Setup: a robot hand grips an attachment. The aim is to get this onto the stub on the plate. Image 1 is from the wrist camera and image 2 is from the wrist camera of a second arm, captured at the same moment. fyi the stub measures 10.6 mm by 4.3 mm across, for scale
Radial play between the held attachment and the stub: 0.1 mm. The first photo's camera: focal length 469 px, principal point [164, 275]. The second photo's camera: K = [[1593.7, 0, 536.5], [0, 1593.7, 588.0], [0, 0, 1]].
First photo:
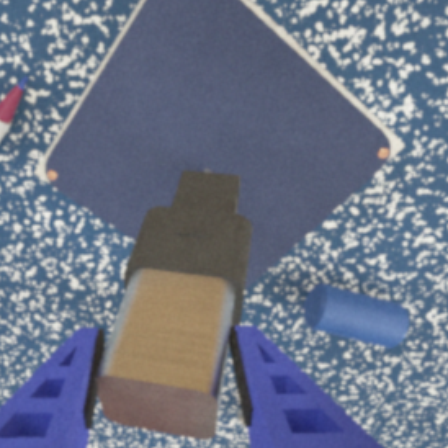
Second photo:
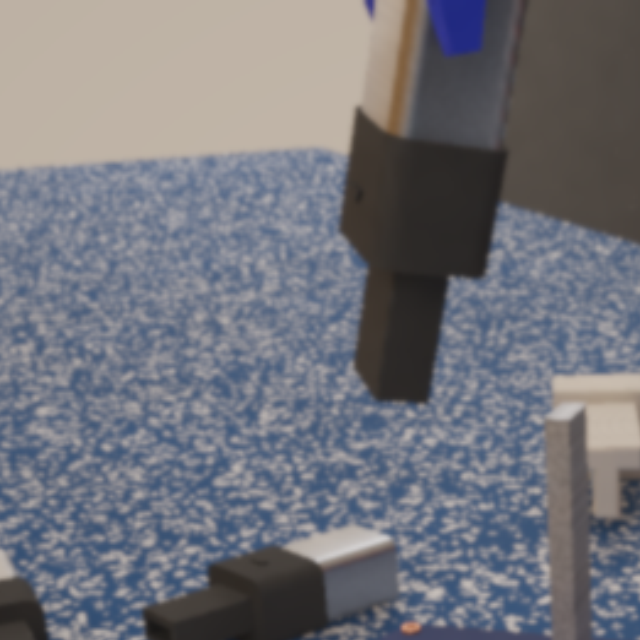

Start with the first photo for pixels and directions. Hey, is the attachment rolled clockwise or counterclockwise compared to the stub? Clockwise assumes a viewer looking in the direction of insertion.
Counterclockwise

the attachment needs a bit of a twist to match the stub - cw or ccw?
cw

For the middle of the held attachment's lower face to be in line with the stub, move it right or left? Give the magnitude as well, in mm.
0.7 mm right

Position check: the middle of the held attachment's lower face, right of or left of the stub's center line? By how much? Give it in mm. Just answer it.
0.7 mm left

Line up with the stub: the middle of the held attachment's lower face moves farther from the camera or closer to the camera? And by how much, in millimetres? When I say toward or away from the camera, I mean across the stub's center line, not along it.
31.1 mm farther

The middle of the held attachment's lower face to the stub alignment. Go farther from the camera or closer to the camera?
Farther

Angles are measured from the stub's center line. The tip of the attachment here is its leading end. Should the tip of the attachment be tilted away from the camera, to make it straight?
Yes

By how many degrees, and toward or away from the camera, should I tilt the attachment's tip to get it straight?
10 degrees, away from the camera.
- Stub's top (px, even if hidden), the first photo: [215, 263]
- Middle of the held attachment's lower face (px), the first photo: [211, 186]
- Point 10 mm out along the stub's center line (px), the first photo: [216, 282]
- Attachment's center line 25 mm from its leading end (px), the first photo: [195, 250]
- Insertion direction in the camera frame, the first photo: [0.07, -0.59, 0.80]
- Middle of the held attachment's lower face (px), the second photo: [389, 386]
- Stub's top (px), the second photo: [565, 411]
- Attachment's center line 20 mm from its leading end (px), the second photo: [408, 265]
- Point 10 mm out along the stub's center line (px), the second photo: [563, 352]
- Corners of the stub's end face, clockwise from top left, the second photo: [544, 418], [562, 402], [586, 403], [568, 419]
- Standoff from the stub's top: 8.4 mm
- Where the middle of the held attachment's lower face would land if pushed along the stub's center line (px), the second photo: [393, 437]
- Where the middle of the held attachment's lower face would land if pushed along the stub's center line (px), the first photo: [210, 173]
